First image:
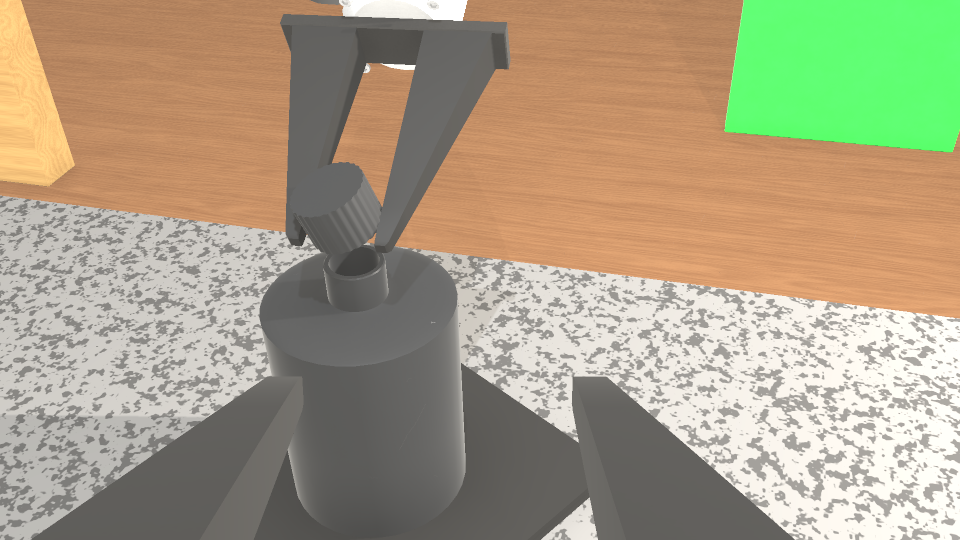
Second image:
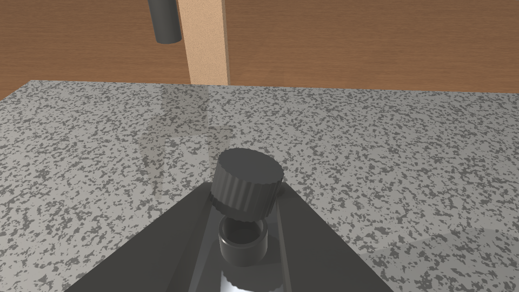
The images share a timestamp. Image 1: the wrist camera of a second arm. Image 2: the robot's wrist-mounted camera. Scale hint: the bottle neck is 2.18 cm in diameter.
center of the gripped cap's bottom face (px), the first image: (348, 226)
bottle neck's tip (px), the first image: (354, 261)
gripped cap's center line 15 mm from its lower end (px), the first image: (329, 194)
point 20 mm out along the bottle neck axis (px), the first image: (347, 212)
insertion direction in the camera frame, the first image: [0.02, 0.81, 0.59]
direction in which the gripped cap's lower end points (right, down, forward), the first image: [0.32, 0.67, 0.67]
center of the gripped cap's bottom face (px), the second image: (241, 200)
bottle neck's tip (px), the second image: (242, 226)
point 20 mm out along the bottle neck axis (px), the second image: (240, 195)
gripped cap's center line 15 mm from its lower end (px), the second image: (250, 169)
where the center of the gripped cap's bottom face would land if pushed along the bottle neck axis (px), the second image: (242, 224)
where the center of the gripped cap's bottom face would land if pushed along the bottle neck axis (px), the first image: (353, 263)
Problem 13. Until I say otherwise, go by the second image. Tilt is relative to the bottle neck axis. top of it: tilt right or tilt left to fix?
left
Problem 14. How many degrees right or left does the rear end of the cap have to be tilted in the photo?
16° left.
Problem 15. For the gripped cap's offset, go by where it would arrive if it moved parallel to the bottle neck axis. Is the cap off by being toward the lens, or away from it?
Away from the lens, 1 mm.
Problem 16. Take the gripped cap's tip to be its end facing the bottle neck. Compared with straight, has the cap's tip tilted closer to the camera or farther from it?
Closer to the camera.
